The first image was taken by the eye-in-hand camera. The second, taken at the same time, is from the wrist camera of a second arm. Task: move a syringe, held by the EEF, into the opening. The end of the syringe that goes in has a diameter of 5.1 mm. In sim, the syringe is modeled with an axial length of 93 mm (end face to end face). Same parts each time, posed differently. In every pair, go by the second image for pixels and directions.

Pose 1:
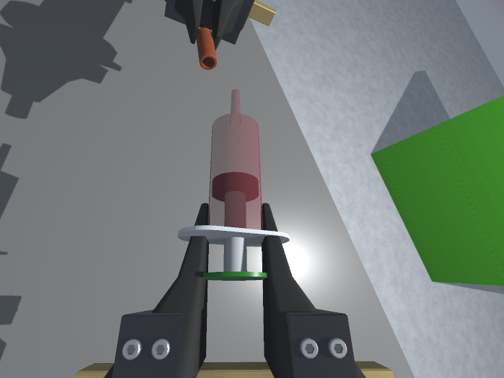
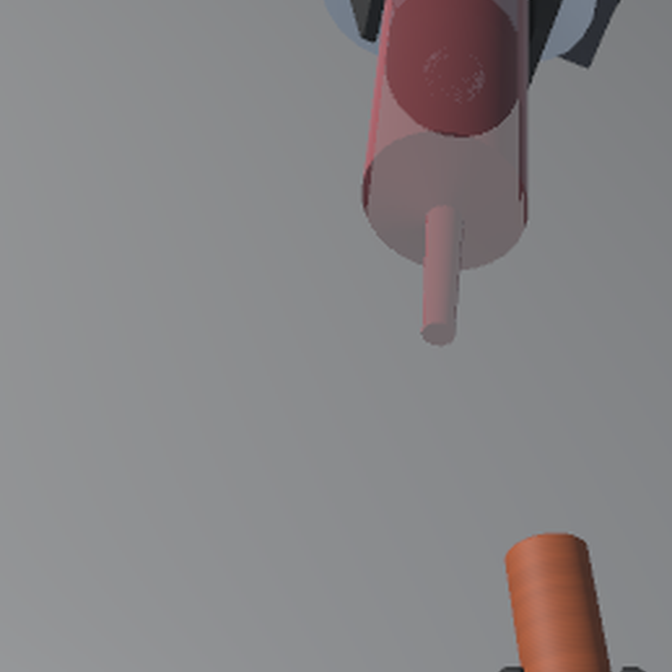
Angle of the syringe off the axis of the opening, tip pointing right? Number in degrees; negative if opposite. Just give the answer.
-8
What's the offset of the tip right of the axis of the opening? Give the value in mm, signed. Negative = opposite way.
-9.2
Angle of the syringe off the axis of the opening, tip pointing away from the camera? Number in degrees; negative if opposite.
-4
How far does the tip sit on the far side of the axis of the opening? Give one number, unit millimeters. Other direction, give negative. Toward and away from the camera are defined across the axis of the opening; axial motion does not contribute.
-8.1

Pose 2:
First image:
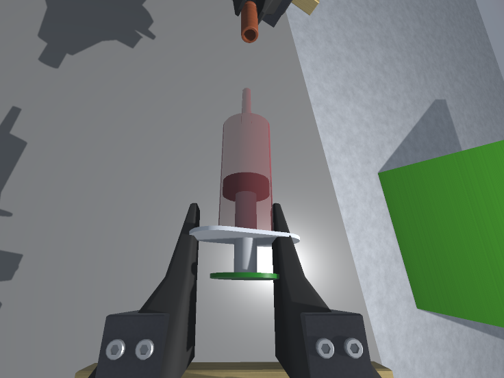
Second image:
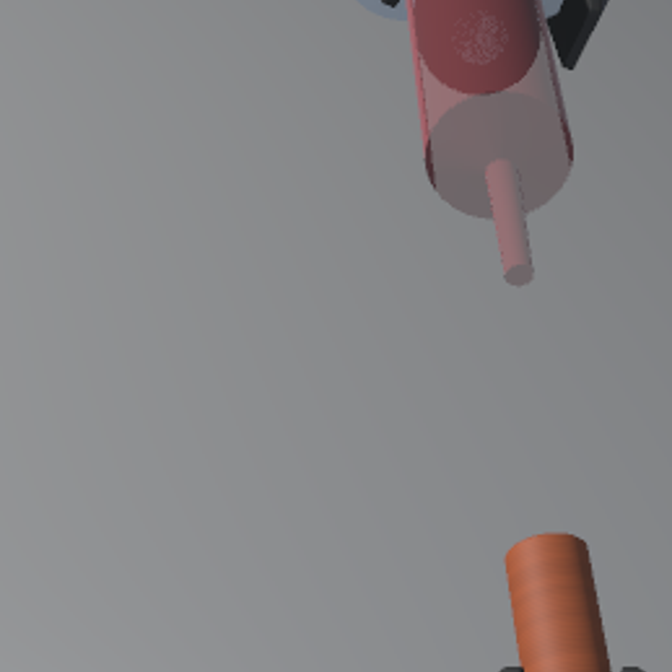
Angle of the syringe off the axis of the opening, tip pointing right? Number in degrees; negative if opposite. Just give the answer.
-1
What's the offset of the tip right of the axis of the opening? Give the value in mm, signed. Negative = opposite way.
2.8
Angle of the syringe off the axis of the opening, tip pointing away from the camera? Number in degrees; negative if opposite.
-1
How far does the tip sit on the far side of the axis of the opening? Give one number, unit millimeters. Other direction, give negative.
0.5

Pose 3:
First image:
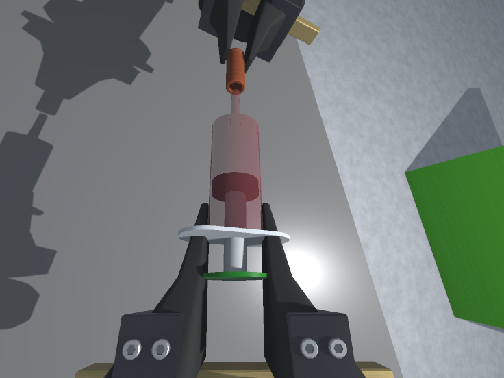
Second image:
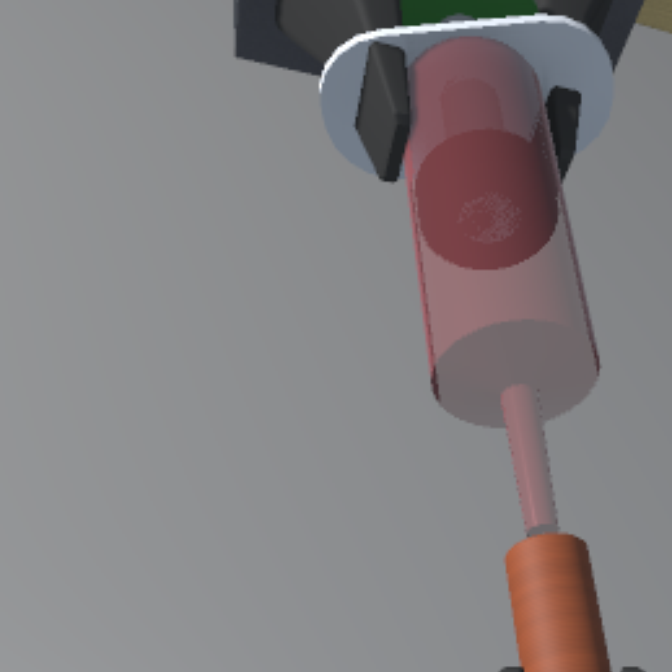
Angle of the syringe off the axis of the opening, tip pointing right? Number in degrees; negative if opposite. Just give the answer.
0
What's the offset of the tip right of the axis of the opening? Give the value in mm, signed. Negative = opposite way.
0.0
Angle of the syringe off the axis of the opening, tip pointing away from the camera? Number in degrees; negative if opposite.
0
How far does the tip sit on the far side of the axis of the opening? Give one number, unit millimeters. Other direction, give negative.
0.0

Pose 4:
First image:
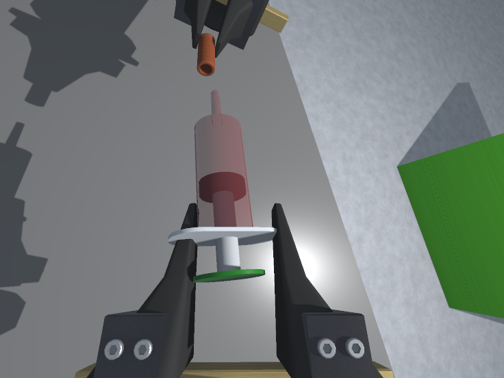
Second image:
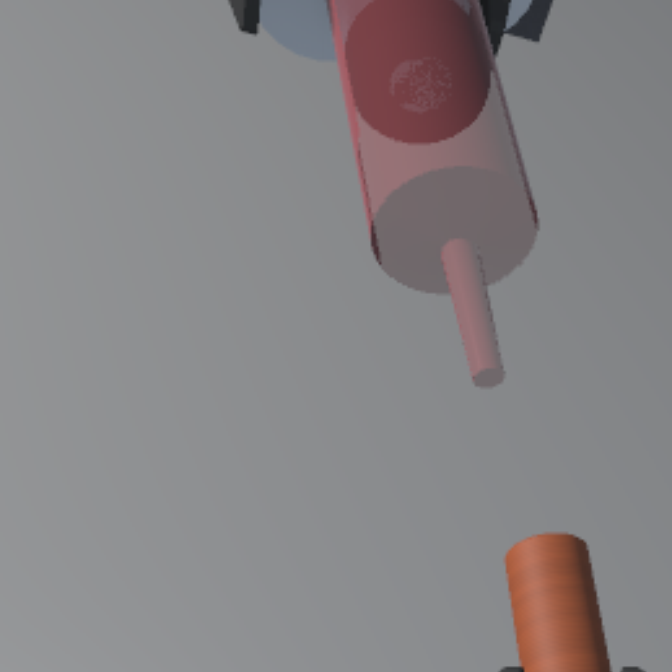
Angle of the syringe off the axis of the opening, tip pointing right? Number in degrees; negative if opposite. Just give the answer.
3
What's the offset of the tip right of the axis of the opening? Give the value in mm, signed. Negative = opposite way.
-3.6
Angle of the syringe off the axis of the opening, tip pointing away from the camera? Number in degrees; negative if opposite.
2
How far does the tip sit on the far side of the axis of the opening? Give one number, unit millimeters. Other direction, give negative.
-6.2

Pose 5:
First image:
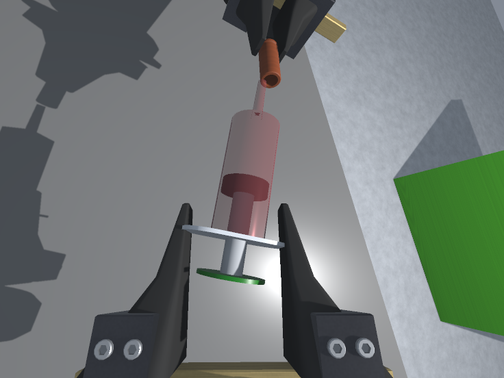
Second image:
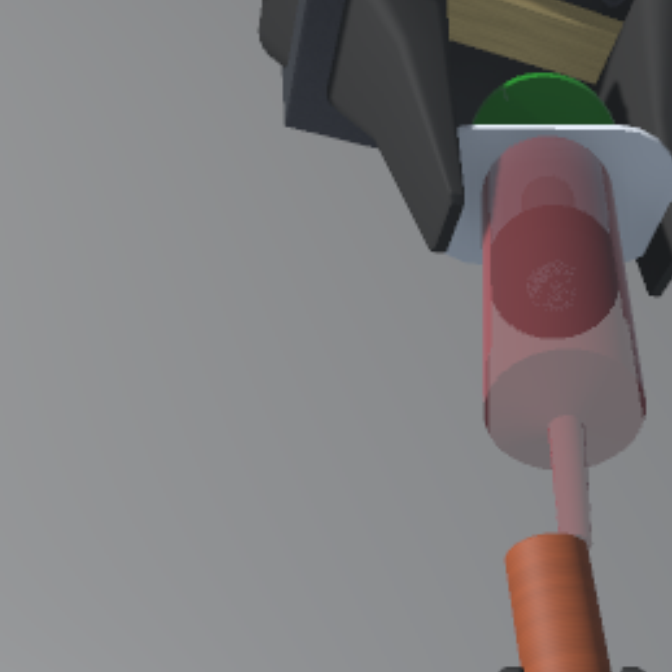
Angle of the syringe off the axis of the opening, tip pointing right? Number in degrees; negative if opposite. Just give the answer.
-5
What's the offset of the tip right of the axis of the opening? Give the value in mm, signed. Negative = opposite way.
3.8
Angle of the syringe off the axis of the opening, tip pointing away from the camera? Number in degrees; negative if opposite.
-12
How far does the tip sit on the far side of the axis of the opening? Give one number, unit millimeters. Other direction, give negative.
1.8
